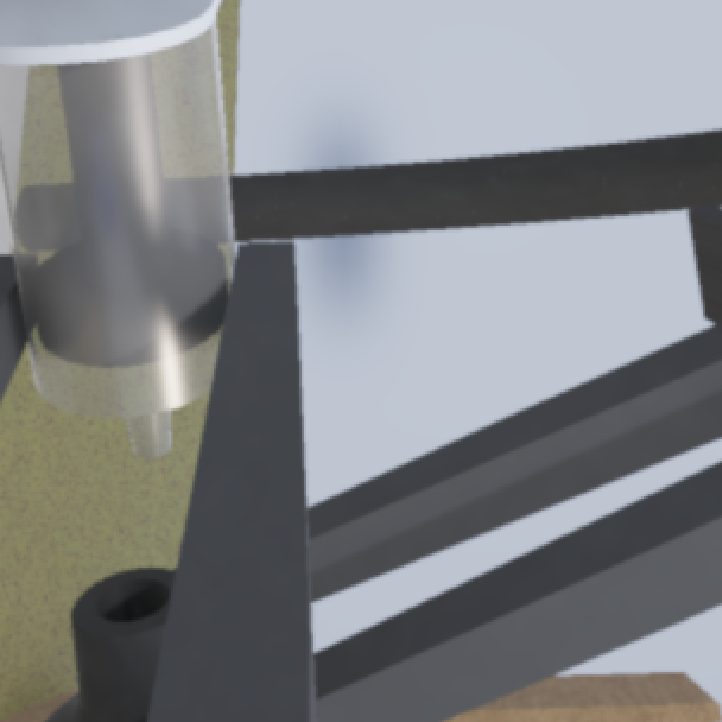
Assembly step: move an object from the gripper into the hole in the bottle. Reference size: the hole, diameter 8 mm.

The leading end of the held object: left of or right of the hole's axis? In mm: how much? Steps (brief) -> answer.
Tip at (152, 447), hole at (133, 599)
Gap along the axis ≈ 12.2 mm
Pushed straight in, it lands at (160, 539)
Its miss has a component of 32.5 px right
Scale that way ≈ 9.04 px/mm
Offset = 32.5 / 9.04 = 3.6 mm
Answer: Right, 3.6 mm
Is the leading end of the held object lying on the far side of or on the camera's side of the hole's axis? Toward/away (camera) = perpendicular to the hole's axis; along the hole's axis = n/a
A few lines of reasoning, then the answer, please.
Tip at (152, 447), hole at (133, 599)
Gap along the axis ≈ 12.2 mm
Pushed straight in, it lands at (160, 539)
Its miss has a component of 54.2 px away from the camera
Scale that way ≈ 4.72 px/mm
Offset = 54.2 / 4.72 = 11.5 mm
Answer: Far side
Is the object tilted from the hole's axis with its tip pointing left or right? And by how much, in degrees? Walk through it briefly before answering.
Tip at (152, 447)
50 mm back along its center line: (102, 47)
If it were straight, that would be at (114, 31)
The difference has a component of 14.2 px left
At about 9.82 px/mm, that's 14.2 / 9.82 = 1.4 mm
Its back end leans asin(1.4 / 50) = 2° that way, so its tip points right
Answer: Right, 2 deg
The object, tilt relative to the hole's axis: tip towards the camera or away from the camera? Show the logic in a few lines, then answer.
If it were straight, the object would be seen about 64° from end-on
It's seen about 54° from end-on
Its back end leans 64 - 54 = 10° towards the camera, so its tip points away from the camera
Answer: Away
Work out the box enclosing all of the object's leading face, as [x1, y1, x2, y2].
[133, 436, 170, 459]
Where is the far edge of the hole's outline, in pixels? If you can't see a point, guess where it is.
(132, 580)
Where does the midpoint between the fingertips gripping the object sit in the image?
(142, 270)
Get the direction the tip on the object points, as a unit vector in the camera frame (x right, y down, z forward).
[0.00, 0.93, 0.37]
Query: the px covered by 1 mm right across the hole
9.5
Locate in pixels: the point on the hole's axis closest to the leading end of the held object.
(123, 500)
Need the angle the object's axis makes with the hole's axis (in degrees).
10 deg
